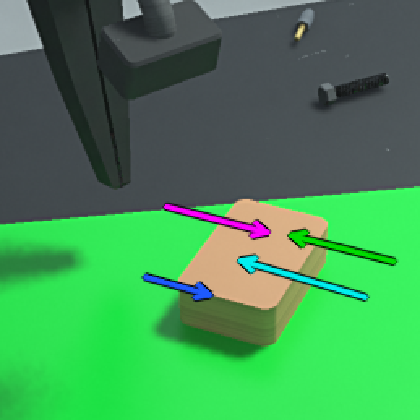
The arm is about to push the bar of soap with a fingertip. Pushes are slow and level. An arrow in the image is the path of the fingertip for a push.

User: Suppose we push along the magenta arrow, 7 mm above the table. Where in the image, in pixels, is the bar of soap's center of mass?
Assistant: (254, 269)

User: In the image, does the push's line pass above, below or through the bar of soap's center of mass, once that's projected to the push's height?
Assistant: Above it

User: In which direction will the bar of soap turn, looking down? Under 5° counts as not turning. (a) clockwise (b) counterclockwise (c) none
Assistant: a
